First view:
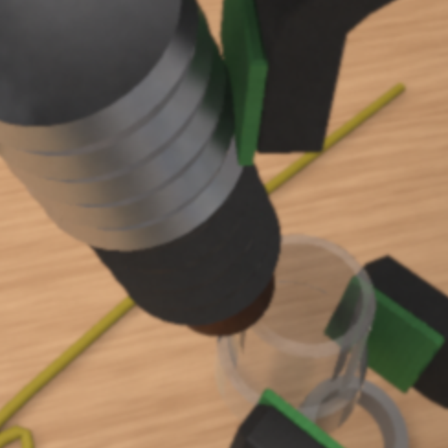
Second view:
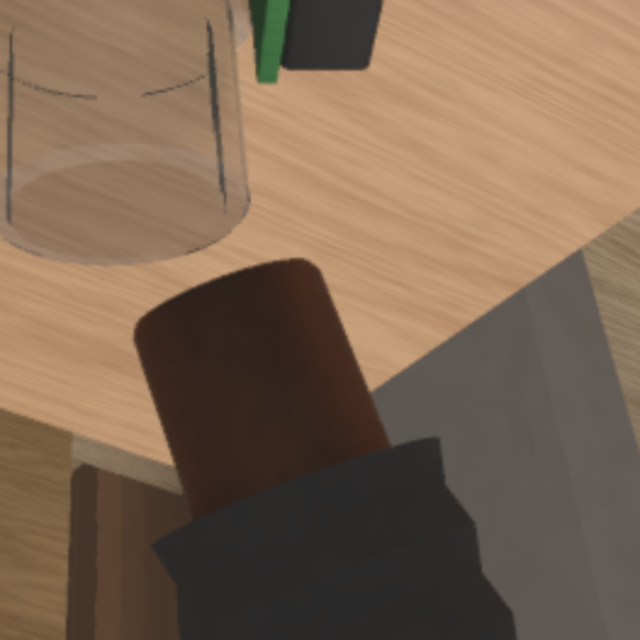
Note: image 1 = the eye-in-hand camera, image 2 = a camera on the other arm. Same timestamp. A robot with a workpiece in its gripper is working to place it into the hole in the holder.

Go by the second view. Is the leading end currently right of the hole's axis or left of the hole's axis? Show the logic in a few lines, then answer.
Leading end at (224, 297), hole at (116, 212)
Gap along the axis ≈ 3.0 mm
Pushed straight in, it lands at (221, 259)
Its miss has a component of 101.8 px right
Scale that way ≈ 13.76 px/mm
Offset = 101.8 / 13.76 = 7.4 mm
=> Right
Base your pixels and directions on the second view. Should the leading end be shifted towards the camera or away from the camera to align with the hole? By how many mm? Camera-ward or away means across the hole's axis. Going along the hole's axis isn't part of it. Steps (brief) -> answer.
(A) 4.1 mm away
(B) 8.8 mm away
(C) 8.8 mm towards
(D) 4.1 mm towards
The second view: leading end at (224, 297), hole at (116, 212)
The first view: leading end at (221, 285), hole at (304, 291)
Let g be the gap along the axis, d the offset away from the second view's camera, and s the offset to the right in the second view
s ≈ 7.4 mm
In the second view it looks 6.3 mm out along the axis: 0.9 g + 0.43 d - 0.02 s = 6.3
In the first view it looks -10.7 mm across the axis (right is positive): -0.95 d - 0.31 s = -10.7
Solving: g = 2.9 mm, d = 8.8 mm
=> C
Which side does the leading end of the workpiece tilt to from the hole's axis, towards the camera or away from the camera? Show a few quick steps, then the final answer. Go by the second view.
If it were straight, the workpiece would be seen about 68° from end-on
It's seen about 78° from end-on
Its back end leans 78 - 68 = 10° away from the camera, so its leading end points towards the camera
=> Towards
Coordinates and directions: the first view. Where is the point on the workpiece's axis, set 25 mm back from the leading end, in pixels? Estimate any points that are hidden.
(173, 204)
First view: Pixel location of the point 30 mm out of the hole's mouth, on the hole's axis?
(335, 157)
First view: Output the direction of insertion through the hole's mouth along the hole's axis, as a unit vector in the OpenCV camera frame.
[0.03, 0.69, 0.72]
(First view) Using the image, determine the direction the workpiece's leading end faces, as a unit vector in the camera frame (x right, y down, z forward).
[0.33, 0.55, 0.77]
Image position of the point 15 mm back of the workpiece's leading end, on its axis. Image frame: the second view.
(300, 505)
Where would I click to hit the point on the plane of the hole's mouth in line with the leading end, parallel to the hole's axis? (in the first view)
(220, 296)
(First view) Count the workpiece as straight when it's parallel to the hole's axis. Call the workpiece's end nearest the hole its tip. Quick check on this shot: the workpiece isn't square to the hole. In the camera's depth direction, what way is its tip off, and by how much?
Away from the camera, 12°
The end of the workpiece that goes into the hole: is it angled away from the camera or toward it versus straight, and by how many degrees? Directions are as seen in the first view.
Away from the camera, 12°
